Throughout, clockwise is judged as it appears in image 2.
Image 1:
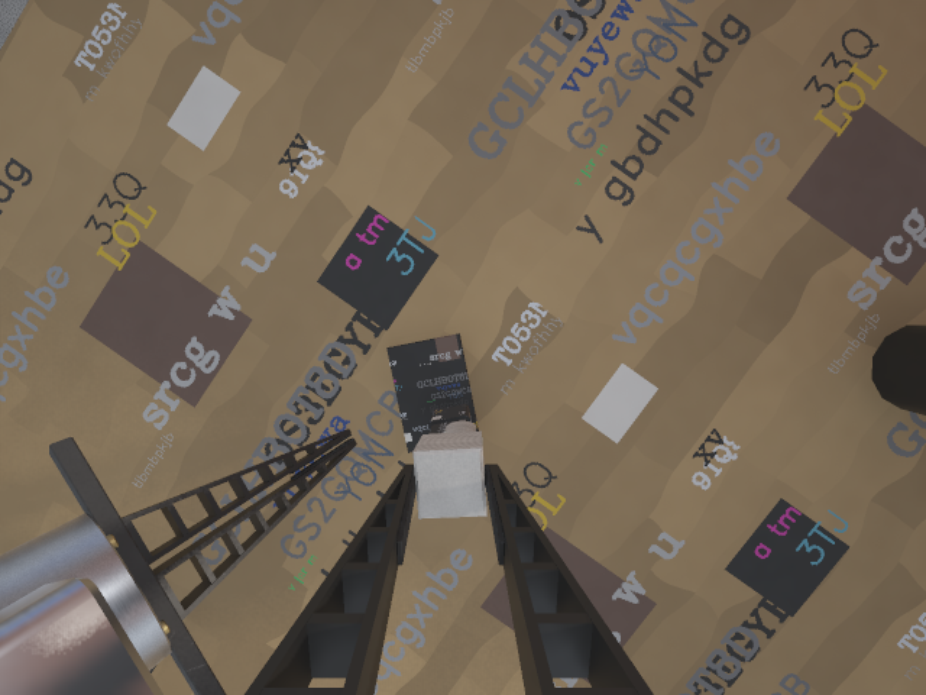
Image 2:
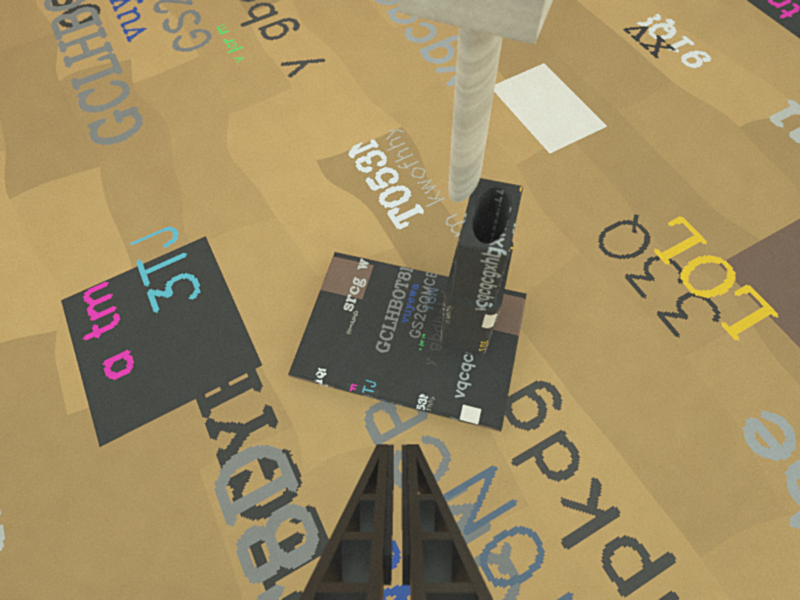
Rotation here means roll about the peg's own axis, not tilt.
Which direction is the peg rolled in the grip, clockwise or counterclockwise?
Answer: Counterclockwise
